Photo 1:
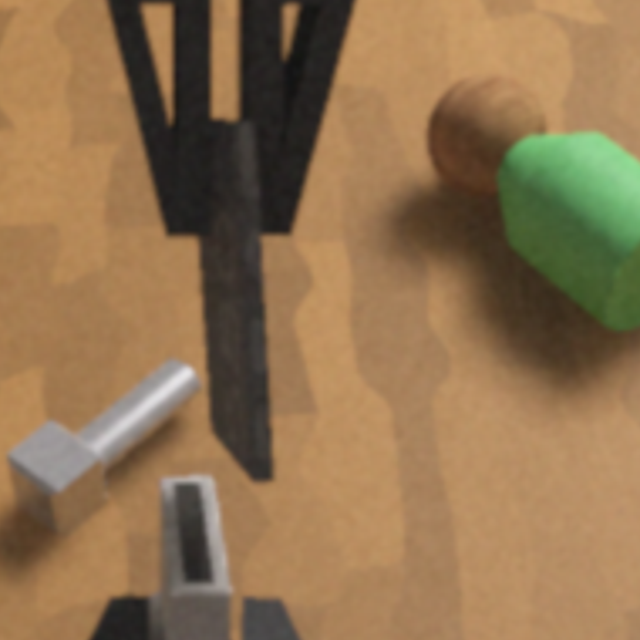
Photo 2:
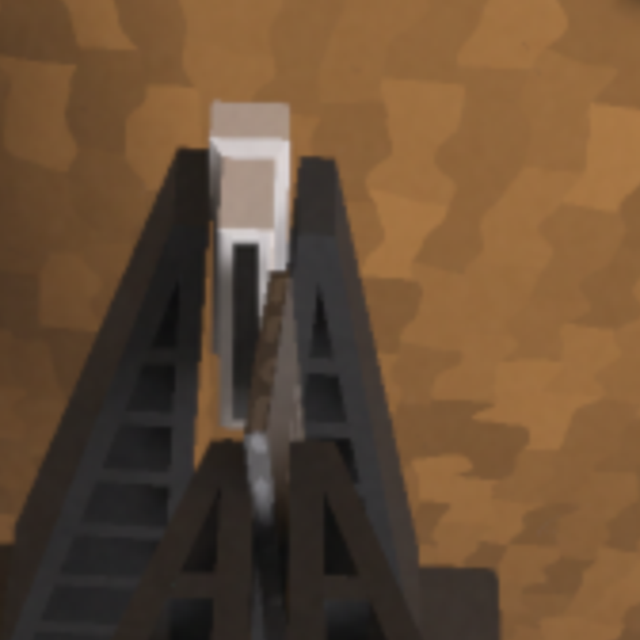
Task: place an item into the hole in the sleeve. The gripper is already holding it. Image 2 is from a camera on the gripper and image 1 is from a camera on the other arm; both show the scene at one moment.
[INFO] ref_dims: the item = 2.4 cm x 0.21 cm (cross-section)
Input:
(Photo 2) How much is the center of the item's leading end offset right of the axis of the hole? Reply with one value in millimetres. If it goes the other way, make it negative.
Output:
4.8

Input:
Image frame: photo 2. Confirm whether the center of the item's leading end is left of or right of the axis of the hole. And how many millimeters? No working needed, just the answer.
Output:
Right, 4.8 mm

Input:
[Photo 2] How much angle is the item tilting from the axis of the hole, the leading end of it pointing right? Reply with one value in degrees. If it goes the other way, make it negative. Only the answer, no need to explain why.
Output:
3

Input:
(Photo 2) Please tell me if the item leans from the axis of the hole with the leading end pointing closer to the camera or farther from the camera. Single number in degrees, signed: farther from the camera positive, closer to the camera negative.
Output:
9

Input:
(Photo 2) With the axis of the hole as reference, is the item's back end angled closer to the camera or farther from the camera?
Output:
Closer

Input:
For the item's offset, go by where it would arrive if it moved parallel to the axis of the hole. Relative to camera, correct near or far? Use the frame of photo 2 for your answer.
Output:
Far

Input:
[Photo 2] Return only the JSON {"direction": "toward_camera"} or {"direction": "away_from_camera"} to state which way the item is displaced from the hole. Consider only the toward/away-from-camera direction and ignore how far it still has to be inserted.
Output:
{"direction": "toward_camera"}

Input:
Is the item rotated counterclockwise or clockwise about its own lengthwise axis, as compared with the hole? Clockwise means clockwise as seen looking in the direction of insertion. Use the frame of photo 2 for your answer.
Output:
Counterclockwise

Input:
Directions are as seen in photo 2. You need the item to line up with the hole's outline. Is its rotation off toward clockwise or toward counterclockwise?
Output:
It's off toward counterclockwise.

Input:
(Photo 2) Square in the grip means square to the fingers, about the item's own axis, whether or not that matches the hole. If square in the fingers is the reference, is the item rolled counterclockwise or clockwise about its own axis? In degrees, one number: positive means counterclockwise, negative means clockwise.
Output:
6
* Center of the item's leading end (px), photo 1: [240, 456]
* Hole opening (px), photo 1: [192, 529]
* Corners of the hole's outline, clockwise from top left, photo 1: [172, 481], [200, 480], [215, 583], [184, 584]
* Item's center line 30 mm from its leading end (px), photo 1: [221, 142]
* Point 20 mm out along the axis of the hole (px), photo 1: [192, 336]
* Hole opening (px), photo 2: [245, 335]
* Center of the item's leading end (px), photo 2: [288, 370]
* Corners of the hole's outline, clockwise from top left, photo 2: [232, 242], [259, 242], [257, 421], [231, 420]
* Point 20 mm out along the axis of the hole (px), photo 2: [239, 458]
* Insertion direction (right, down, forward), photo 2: [-0.02, -0.67, 0.74]
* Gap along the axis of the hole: 7.3 mm
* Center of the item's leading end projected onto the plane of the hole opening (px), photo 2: [289, 327]
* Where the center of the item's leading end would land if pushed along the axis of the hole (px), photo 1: [239, 523]
